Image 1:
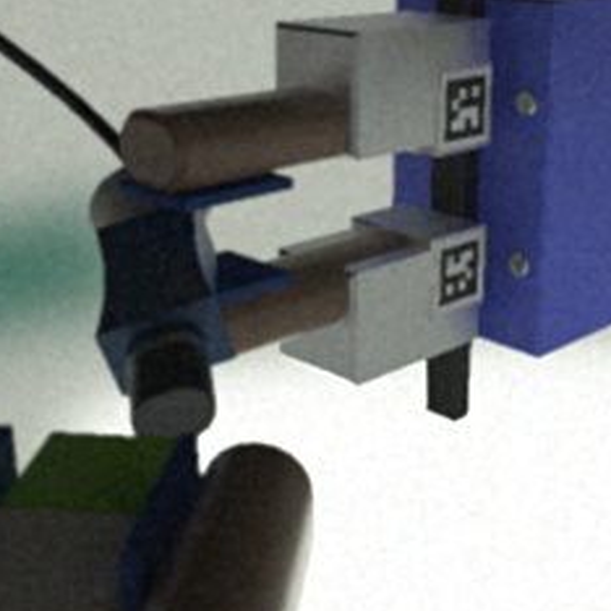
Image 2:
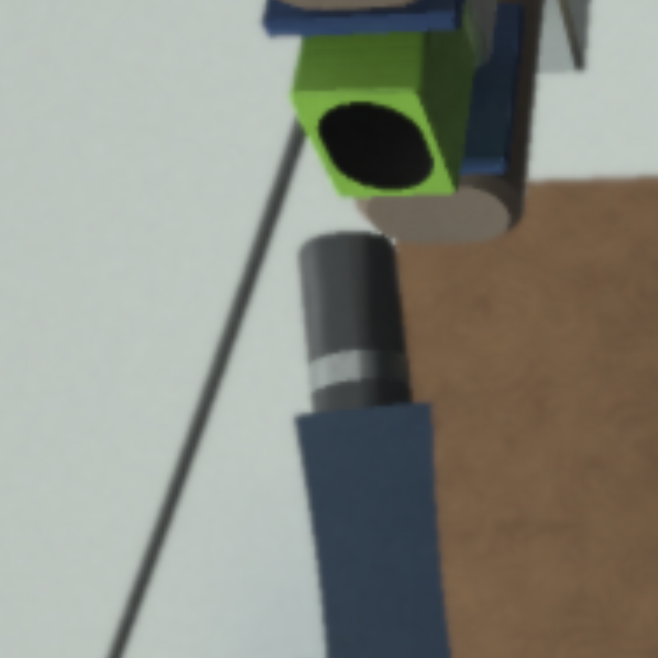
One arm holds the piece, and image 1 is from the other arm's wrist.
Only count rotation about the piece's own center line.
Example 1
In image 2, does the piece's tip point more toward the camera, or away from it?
away
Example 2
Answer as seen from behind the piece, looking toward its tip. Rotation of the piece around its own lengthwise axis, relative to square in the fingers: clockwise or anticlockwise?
clockwise
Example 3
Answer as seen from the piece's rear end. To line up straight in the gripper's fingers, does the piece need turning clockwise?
no
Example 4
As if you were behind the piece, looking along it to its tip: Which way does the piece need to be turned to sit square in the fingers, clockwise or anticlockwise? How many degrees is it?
anticlockwise, 18°
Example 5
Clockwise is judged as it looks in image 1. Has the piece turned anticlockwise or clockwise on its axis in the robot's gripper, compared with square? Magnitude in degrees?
anticlockwise, 18°
